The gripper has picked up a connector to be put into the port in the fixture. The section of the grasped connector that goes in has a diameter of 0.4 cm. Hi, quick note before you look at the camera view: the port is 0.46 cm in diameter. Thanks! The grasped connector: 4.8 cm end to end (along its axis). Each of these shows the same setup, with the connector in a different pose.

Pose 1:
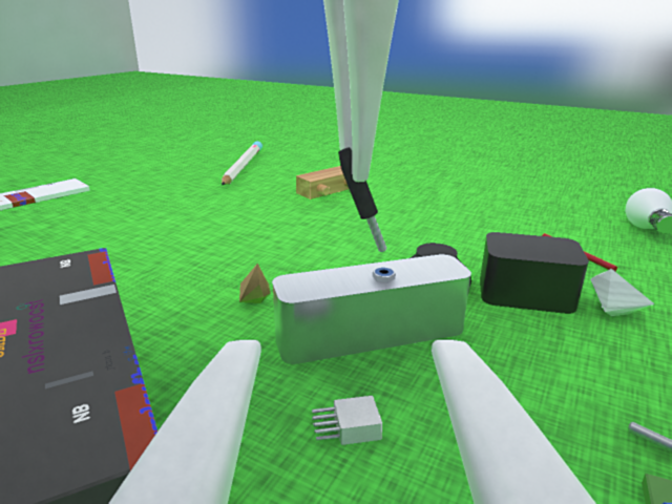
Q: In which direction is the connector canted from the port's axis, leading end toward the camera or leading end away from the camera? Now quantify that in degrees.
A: 0 degrees
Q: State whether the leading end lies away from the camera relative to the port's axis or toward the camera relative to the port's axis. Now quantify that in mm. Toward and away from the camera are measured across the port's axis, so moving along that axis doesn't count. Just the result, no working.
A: toward, 2.7 mm
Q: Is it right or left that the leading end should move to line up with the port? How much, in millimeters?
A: right, 0.9 mm
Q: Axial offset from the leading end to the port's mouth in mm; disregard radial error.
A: 12.1 mm

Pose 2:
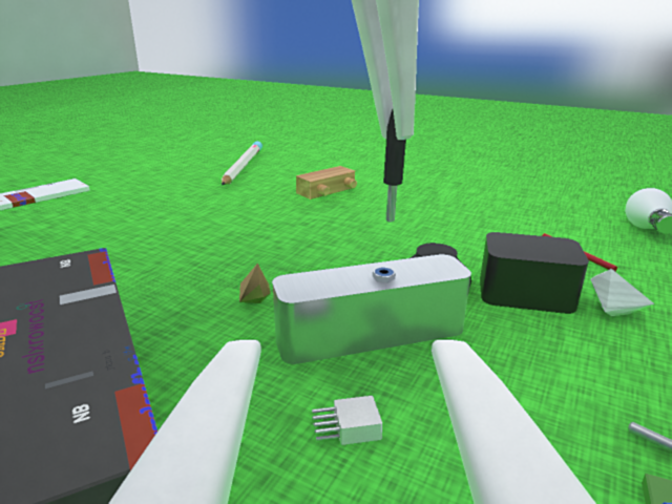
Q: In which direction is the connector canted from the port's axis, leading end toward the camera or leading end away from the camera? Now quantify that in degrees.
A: away, 2 degrees
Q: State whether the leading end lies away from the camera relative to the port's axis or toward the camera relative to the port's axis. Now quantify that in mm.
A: away, 0.6 mm
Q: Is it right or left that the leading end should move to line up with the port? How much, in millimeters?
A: left, 1.4 mm
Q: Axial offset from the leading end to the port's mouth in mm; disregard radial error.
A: 25.2 mm

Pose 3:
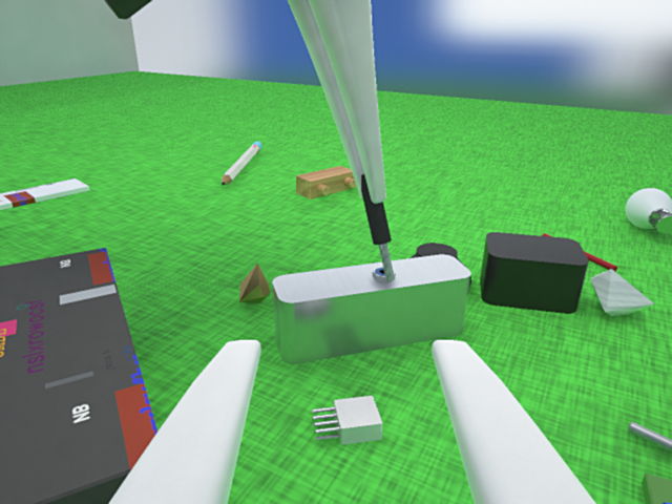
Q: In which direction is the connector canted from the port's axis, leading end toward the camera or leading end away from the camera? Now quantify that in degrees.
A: toward, 10 degrees
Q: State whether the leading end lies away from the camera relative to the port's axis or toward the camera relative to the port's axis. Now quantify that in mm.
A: toward, 8.8 mm
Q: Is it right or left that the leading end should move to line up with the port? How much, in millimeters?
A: left, 3.2 mm
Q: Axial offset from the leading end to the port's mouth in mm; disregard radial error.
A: 0.6 mm

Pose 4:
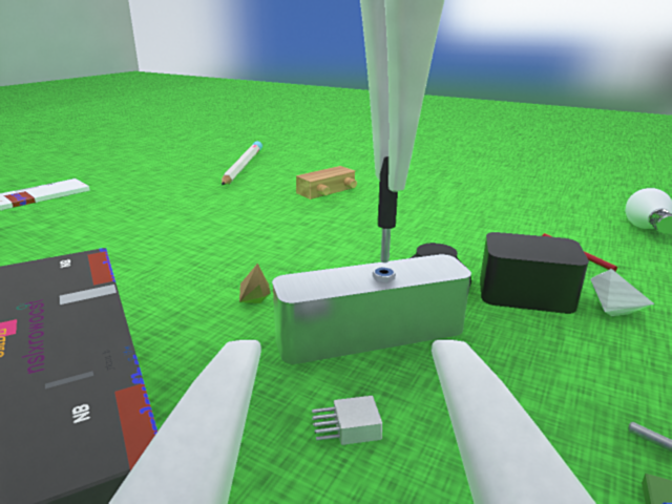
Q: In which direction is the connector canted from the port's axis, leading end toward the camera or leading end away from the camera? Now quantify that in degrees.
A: 0 degrees
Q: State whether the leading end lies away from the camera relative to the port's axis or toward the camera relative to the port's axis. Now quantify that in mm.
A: 0.0 mm
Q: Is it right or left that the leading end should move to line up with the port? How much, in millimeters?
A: 0.0 mm
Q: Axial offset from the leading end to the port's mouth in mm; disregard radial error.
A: 5.2 mm

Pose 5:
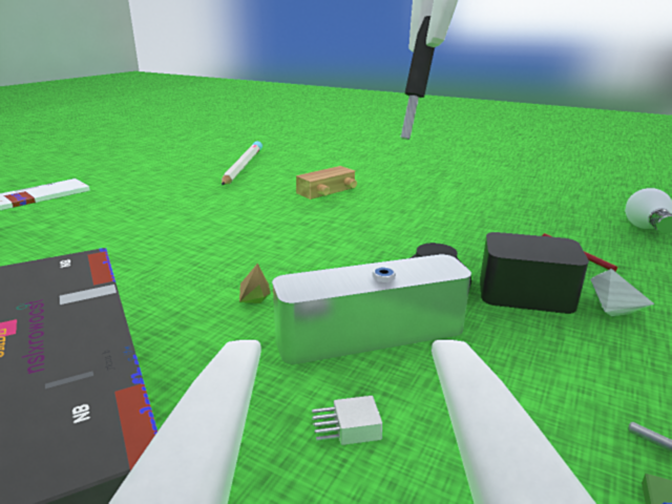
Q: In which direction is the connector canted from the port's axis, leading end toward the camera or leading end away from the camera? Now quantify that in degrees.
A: toward, 19 degrees
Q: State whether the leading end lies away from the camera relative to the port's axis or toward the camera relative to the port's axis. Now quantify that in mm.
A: away, 1.7 mm
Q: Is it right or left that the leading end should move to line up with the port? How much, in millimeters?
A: left, 5.6 mm
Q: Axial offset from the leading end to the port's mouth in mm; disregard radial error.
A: 61.2 mm

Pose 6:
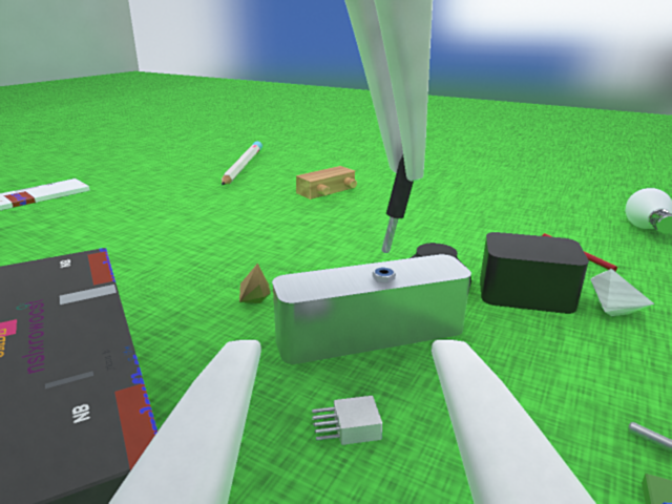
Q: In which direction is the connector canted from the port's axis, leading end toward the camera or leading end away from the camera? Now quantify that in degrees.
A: toward, 3 degrees
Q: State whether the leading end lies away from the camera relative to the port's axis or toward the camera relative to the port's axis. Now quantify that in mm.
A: away, 1.6 mm
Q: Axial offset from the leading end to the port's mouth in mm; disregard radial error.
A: 9.5 mm

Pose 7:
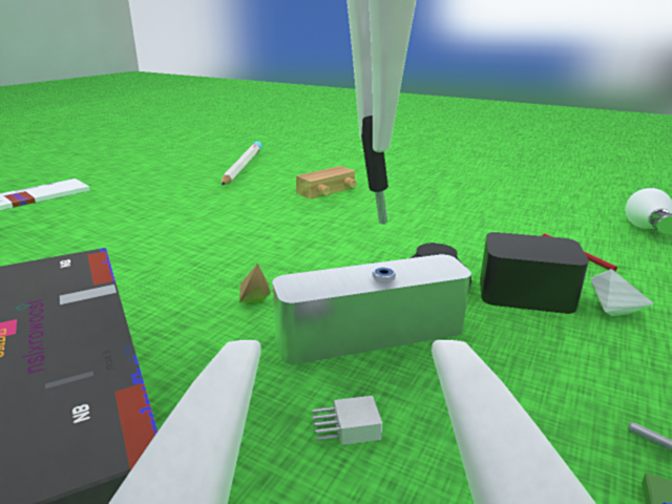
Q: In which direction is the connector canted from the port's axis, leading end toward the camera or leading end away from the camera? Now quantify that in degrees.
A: away, 12 degrees
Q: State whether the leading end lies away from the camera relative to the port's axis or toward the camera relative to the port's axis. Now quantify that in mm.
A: toward, 0.6 mm
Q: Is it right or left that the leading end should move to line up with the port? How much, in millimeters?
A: right, 1.5 mm
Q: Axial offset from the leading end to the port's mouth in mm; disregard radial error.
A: 24.7 mm

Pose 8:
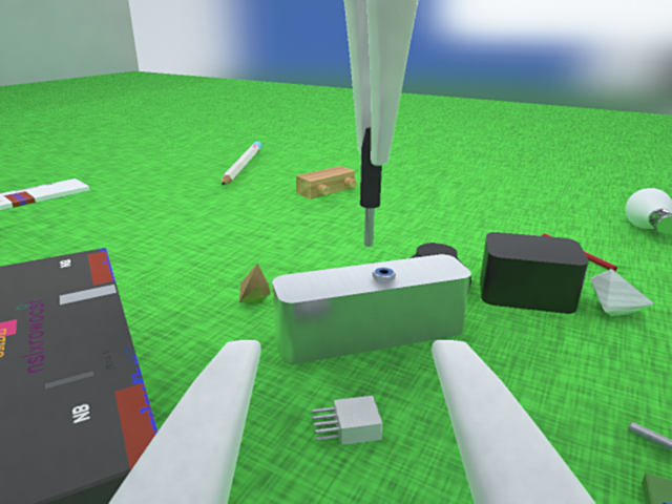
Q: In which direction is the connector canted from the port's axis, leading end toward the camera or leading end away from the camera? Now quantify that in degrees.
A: 0 degrees
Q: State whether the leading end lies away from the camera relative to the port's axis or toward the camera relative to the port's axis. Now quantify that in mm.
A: toward, 16.4 mm
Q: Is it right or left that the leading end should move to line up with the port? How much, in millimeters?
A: right, 7.4 mm
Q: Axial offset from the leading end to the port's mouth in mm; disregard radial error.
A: 20.5 mm
